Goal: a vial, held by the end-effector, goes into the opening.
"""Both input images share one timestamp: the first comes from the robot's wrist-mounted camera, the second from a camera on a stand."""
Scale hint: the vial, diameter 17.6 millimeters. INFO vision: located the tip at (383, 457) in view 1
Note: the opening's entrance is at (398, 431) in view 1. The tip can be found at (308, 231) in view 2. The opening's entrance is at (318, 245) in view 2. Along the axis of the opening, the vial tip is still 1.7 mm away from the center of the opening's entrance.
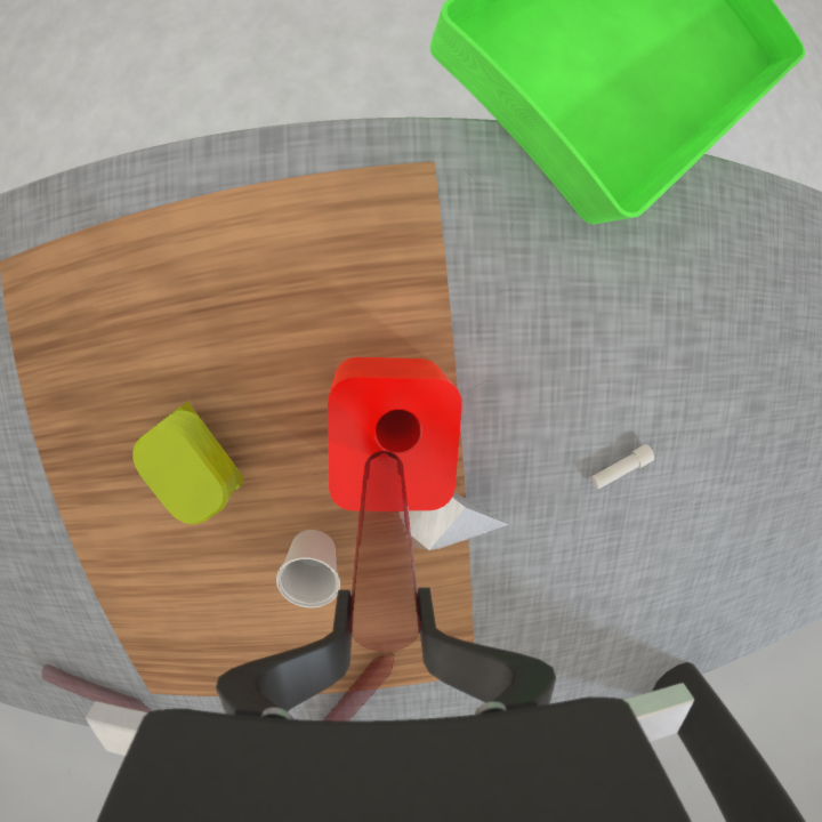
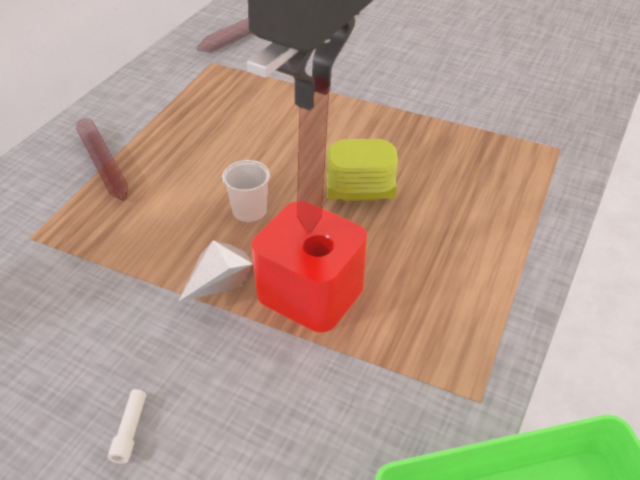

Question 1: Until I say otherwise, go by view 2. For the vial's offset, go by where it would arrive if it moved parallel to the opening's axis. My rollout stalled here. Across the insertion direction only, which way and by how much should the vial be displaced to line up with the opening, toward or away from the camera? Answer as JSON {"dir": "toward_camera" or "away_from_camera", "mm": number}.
{"dir": "toward_camera", "mm": 12.2}

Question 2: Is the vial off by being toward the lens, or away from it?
Away from the lens, 12.2 mm.

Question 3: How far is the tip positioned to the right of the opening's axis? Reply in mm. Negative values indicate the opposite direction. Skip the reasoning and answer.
-6.5

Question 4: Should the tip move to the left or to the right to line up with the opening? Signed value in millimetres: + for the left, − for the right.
-6.5

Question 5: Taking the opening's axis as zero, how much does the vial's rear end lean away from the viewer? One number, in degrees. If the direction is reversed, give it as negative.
+1

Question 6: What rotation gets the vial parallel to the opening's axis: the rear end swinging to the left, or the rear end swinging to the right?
left

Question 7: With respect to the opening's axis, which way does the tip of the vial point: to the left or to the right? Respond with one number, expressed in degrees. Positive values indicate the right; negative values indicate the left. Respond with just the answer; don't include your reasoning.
-3
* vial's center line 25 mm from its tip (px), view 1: (383, 477)
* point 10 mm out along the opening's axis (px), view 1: (399, 439)
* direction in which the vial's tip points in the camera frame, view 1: [-0.06, -0.25, 0.97]
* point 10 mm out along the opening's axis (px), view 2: (317, 235)
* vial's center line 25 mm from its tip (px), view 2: (309, 204)
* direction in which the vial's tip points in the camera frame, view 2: [-0.04, 0.72, 0.70]
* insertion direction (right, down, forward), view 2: [0.00, 0.70, 0.72]
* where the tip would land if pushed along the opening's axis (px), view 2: (308, 232)
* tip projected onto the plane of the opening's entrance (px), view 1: (383, 455)

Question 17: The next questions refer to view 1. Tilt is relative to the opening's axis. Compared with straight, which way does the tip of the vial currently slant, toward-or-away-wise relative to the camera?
Away from the camera

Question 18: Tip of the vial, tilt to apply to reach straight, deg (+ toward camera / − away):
2°
